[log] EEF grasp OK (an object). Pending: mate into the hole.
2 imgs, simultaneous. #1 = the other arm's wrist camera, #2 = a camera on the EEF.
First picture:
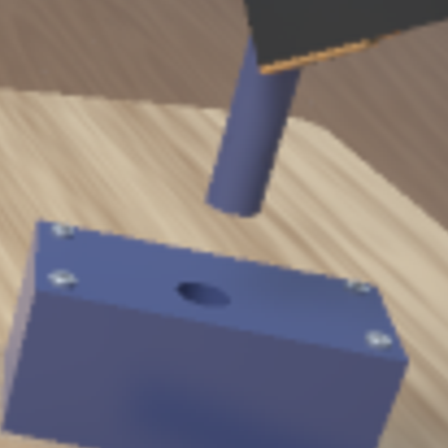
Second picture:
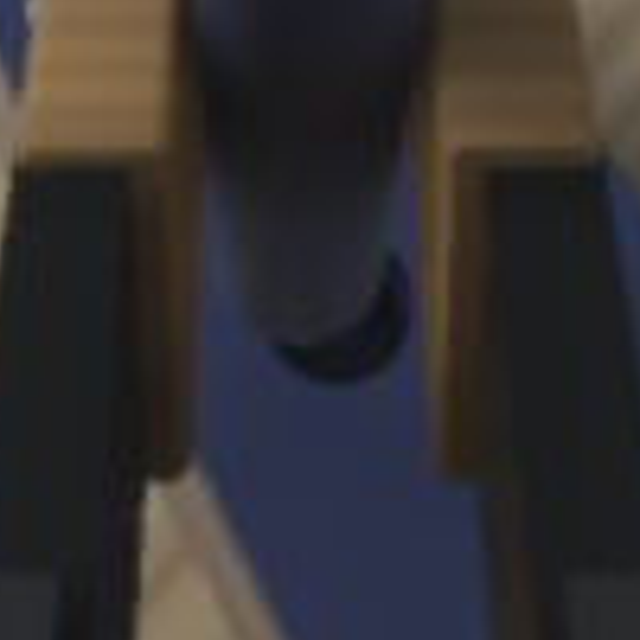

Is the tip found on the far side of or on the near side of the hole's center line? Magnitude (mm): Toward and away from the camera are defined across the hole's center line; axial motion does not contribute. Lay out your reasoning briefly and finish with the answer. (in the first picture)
Tip at (232, 205), hole at (203, 294)
Gap along the axis ≈ 20.5 mm
Pushed straight in, it lands at (204, 300)
Its miss has a component of 5.5 px to the near side
Scale that way ≈ 1.92 px/mm
Offset = 5.5 / 1.92 = 2.9 mm
=> near side, 2.9 mm
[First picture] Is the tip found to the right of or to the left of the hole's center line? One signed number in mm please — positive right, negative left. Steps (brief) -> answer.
Tip at (232, 205), hole at (203, 294)
Gap along the axis ≈ 20.5 mm
Pushed straight in, it lands at (204, 300)
Its miss has a component of 2.2 px right
Scale that way ≈ 5.05 px/mm
Offset = 2.2 / 5.05 = 0.4 mm
=> 0.4
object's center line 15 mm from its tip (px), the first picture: (253, 131)
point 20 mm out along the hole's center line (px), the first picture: (231, 203)
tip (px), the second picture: (299, 255)
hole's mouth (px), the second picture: (336, 302)
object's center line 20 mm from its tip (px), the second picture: (302, 165)
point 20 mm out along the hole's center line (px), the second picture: (339, 236)
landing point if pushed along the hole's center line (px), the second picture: (300, 321)
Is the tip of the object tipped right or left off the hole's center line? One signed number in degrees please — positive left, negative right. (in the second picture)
1
